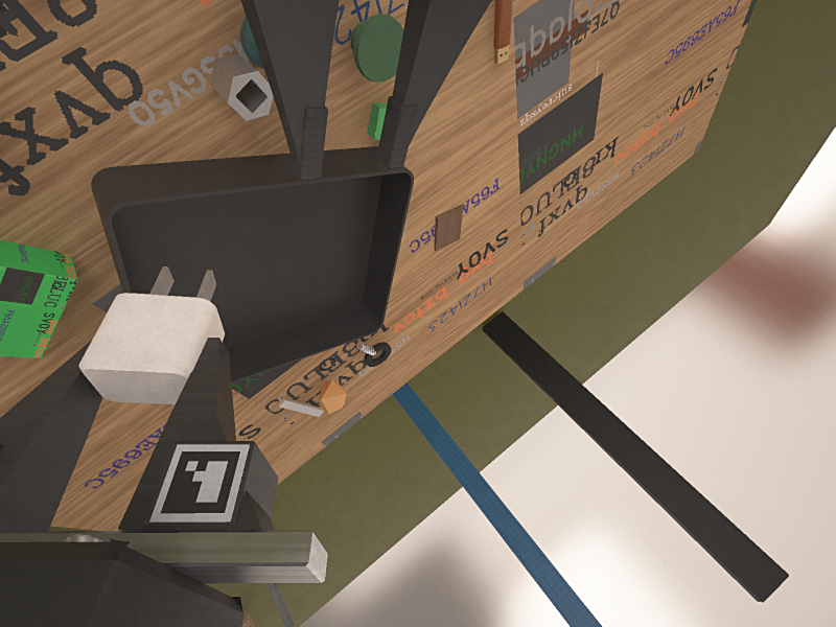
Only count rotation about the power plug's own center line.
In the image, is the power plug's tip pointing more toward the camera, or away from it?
away

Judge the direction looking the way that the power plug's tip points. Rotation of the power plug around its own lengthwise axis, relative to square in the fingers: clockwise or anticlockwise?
clockwise

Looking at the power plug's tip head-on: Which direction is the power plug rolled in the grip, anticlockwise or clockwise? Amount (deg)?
anticlockwise, 8 degrees

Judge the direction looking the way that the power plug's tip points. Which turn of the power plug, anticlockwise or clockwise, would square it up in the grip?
anticlockwise
